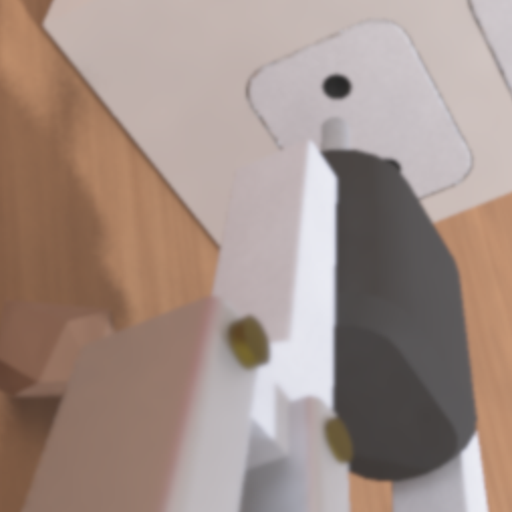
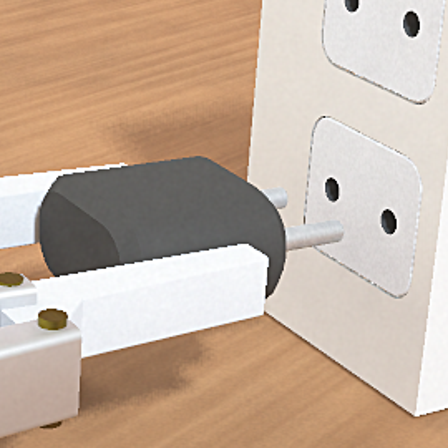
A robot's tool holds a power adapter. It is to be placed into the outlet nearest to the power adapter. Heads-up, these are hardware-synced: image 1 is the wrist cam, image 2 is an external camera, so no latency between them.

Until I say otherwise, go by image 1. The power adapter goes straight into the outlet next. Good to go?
Yes. It's lined up and straight, so guide it straight in.
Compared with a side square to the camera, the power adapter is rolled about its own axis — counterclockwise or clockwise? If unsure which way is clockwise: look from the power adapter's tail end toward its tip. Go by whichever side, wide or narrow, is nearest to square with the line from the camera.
counterclockwise
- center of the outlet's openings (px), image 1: [363, 129]
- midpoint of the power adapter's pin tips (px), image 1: [362, 170]
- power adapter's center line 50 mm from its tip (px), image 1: [367, 402]
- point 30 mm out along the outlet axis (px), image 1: [365, 242]
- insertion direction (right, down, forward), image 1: [-0.05, -0.67, 0.74]
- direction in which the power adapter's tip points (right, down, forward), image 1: [-0.05, -0.67, 0.74]
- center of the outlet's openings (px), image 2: [359, 205]
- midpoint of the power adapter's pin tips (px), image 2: [310, 213]
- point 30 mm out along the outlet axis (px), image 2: [234, 226]
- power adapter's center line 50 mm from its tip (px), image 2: [84, 250]
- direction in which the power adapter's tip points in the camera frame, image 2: [0.82, -0.11, 0.57]
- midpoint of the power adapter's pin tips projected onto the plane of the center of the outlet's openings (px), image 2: [359, 205]
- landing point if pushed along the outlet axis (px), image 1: [362, 128]
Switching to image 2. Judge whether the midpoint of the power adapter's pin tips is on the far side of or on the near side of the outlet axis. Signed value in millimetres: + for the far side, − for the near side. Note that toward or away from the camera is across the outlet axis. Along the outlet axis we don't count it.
0
